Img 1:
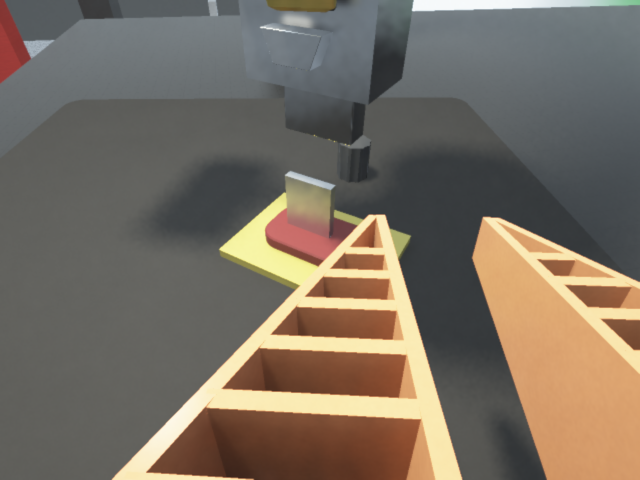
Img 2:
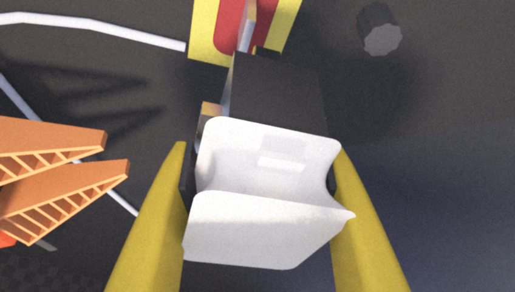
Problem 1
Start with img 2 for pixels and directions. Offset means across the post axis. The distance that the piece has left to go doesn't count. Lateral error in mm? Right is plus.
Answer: 6.0 mm
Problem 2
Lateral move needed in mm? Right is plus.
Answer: -6.0 mm
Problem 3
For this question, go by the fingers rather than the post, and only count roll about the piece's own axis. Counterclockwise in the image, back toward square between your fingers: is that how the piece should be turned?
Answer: Yes
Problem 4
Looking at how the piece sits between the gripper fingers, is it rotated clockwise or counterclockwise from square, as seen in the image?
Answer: Clockwise
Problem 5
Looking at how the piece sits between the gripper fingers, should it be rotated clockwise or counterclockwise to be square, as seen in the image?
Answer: Counterclockwise
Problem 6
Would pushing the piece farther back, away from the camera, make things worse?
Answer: Yes
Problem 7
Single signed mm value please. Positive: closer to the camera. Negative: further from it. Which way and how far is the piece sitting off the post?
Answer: -4.0
